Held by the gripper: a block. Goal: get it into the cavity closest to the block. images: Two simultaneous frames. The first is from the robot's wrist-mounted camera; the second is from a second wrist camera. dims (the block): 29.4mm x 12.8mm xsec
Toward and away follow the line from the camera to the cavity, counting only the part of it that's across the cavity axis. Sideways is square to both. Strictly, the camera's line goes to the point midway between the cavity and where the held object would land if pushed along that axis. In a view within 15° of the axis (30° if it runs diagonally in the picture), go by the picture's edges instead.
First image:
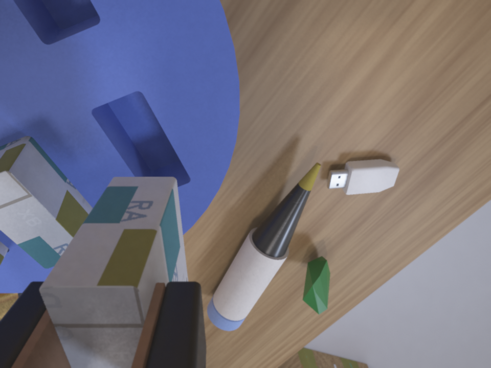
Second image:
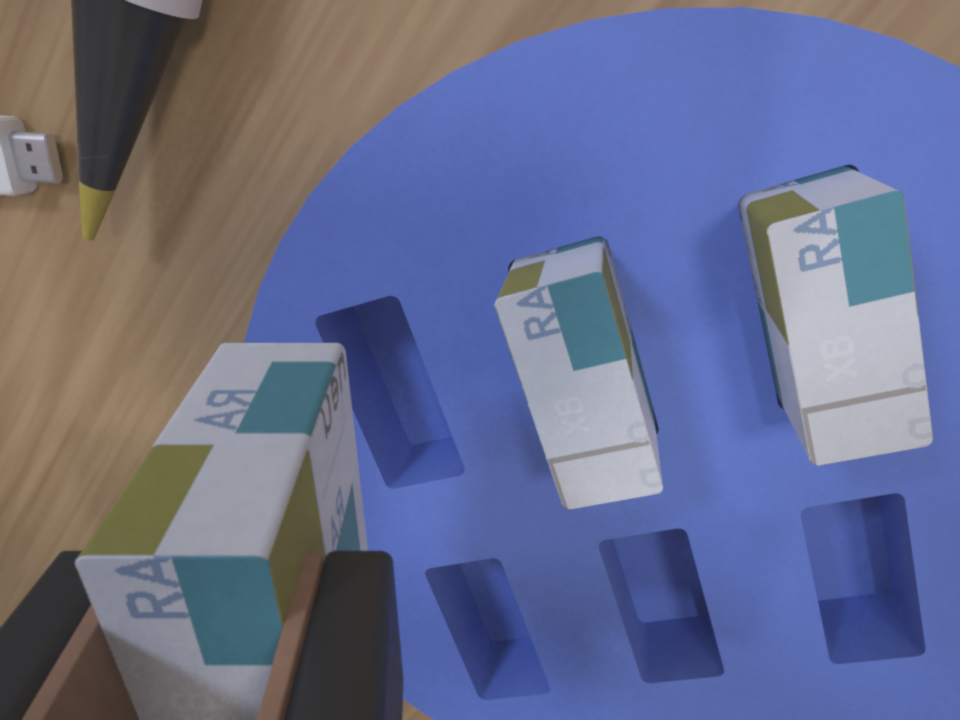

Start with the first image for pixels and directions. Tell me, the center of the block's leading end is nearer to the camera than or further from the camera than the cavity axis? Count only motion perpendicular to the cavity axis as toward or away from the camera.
Further
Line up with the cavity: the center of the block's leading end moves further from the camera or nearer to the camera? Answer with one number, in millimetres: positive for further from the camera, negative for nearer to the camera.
-5
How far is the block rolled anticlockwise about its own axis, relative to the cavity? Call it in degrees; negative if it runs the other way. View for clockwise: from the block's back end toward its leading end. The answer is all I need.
-19
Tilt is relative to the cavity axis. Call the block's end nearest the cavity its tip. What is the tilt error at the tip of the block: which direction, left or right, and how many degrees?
Right, 11°
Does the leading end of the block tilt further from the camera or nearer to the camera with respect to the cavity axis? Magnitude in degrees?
Further, 4 degrees
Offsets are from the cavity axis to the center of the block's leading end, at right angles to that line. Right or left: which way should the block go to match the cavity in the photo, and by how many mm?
Left, 3 mm
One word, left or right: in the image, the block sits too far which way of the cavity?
right
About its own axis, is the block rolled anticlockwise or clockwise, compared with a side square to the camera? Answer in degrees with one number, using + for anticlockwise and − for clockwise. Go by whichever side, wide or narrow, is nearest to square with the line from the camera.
+22
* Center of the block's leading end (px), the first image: [153, 235]
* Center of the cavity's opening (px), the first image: [145, 149]
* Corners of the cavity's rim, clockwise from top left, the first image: [89, 110], [140, 89], [192, 181], [149, 197]
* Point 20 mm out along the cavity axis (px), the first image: [140, 195]
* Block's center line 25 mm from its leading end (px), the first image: [117, 336]
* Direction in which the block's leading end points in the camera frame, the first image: [0.00, -0.50, 0.86]
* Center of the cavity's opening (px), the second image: [392, 398]
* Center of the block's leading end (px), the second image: [300, 458]
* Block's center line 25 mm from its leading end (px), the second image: [229, 654]
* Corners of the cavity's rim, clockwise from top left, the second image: [312, 317], [396, 293], [467, 474], [387, 490]
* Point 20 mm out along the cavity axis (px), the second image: [346, 470]
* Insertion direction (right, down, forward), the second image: [0.17, -0.40, 0.90]
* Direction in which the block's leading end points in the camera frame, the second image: [0.00, -0.50, 0.86]
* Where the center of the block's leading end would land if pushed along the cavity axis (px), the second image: [375, 361]
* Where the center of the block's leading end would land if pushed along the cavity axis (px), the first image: [157, 166]
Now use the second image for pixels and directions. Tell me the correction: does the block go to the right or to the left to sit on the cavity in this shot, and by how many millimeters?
To the right, 5 millimeters
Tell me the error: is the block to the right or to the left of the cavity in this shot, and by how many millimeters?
To the left, 5 millimeters
